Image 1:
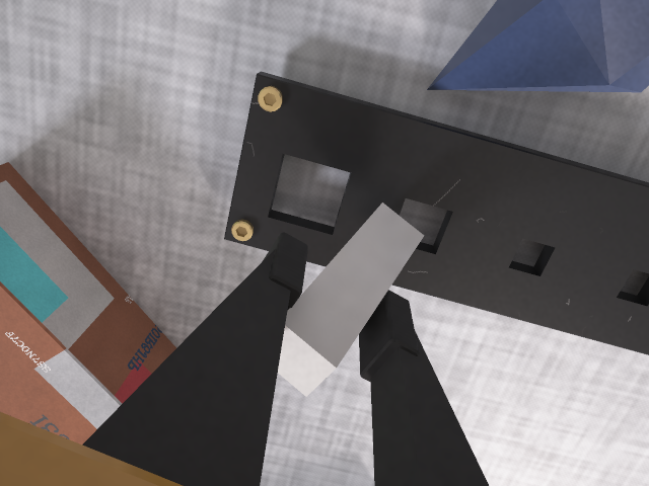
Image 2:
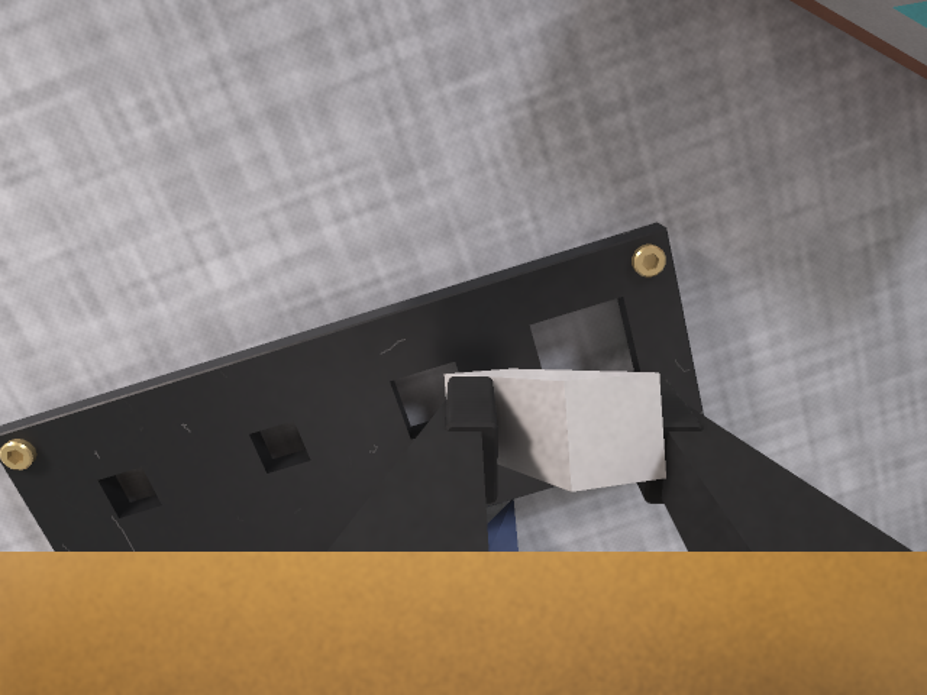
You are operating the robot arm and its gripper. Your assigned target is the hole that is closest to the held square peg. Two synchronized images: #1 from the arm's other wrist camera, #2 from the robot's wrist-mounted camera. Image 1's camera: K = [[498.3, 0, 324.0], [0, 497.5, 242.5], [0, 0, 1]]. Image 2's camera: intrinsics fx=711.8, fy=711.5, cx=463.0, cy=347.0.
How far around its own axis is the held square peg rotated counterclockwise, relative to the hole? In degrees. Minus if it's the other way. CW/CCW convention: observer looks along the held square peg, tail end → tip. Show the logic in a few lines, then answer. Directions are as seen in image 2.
Across its tip, its midline runs from (478, 371) to (482, 442)
Matched to the hole, that would run from (468, 373) to (492, 439)
So it's rolled about 17° clockwise
=> -17
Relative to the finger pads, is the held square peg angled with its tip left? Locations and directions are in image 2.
yes
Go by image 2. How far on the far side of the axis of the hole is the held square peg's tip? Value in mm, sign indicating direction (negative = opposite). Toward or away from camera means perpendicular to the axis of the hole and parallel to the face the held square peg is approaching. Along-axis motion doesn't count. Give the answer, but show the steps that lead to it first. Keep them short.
Image 2: tip at (480, 406), hole at (432, 401)
Image 1: tip at (389, 235), hole at (420, 226)
Let g be the gap along the axis, d the offset away from image 2's camera, and s the offset to the right in image 2
s ≈ 10.1 mm
In image 2 it looks 1.8 mm out along the axis: 0.41 g + 0.91 d - 0.07 s = 1.8
In image 1 it looks 0.1 mm out along the axis: 0.39 g - 0.68 d - 0.61 s = 0.1
Solving: g = 11.7 mm, d = -2.5 mm
=> -2.5
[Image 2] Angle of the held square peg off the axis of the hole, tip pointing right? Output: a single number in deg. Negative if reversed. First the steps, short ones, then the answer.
Tip at (480, 406)
50 mm back along its center line: (600, 427)
If it were straight, that would be at (511, 551)
The difference has a component of 104.3 px right
At about 6.97 px/mm, that's 104.3 / 6.97 = 15.0 mm
Its tail end leans asin(15.0 / 50) = 17° that way, so its tip points left
=> -17
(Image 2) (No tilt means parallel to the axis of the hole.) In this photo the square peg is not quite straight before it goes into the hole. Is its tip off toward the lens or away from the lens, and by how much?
Away from the lens, 18°
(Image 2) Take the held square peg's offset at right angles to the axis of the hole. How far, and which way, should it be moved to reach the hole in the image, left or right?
10.1 mm left
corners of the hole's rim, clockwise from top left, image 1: (405, 198), (453, 211), (435, 254), (389, 241)
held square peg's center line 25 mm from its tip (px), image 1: (352, 282)
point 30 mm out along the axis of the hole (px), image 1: (432, 271)
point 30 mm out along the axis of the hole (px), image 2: (436, 466)
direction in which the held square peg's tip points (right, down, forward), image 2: [-0.32, 0.02, 0.95]
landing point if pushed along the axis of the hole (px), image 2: (475, 385)
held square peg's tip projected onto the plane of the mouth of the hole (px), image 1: (388, 220)
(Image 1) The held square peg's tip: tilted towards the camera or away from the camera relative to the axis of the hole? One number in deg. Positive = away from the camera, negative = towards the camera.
-4
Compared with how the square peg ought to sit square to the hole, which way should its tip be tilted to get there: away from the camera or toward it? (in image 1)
Away from the camera
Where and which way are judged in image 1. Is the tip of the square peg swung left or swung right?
It's swung right.
